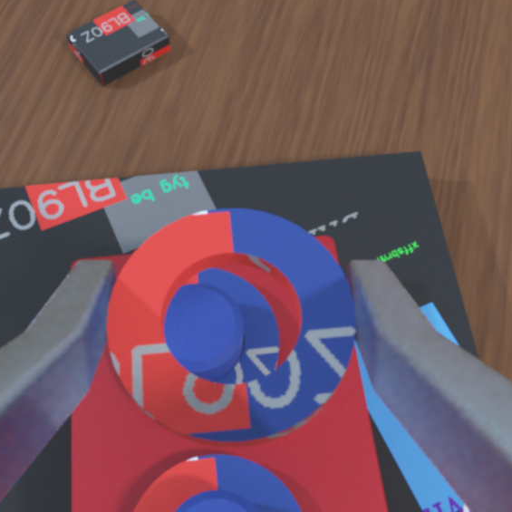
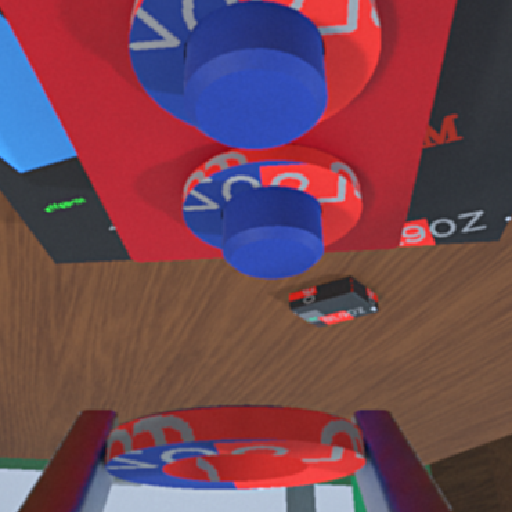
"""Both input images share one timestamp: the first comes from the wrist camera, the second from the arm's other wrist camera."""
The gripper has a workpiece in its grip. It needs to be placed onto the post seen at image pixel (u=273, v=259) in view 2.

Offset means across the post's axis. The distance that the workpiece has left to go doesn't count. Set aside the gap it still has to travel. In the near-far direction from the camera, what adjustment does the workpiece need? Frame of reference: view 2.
Move it farther from the camera.
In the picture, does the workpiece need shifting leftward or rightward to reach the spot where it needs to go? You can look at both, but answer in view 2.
It needs shifting rightward.
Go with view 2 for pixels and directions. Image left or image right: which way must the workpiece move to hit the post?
Image right
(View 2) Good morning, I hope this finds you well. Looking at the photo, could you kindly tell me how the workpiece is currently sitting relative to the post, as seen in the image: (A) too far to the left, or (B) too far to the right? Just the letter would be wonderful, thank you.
A
